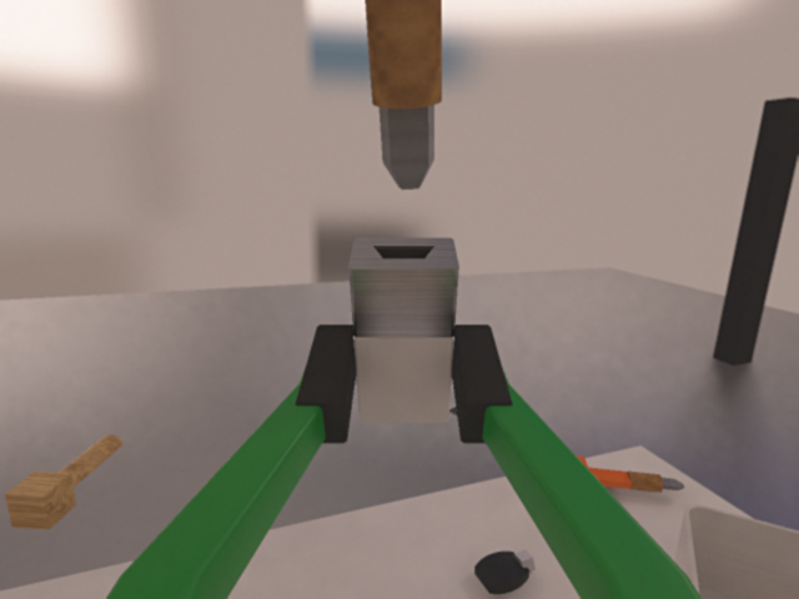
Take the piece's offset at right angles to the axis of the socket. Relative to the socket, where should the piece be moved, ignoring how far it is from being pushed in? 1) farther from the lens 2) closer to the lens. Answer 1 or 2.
2
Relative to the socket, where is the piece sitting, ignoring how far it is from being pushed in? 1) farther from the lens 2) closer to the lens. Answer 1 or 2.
1
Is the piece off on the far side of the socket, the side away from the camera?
Yes
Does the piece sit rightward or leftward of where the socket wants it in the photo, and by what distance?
Rightward, 1.4 mm
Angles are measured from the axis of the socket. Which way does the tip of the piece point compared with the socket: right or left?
Right
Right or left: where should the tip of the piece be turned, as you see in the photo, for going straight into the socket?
left
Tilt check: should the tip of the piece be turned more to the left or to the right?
left
